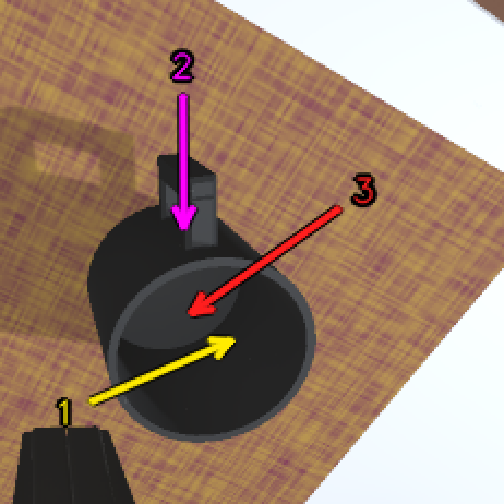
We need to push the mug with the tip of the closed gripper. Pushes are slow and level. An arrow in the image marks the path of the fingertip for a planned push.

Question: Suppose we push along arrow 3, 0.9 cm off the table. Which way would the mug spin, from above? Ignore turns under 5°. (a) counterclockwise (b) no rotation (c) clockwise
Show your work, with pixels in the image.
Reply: The push goes from (338, 209) to (192, 312).
In the image, it goes mostly left.
The center of mass is at (181, 296). Projected to the push's height, it's at (169, 276).
The push's line passes below the center of mass.
Pushing left, below the center of mass, turns it clockwise.
Answer: c
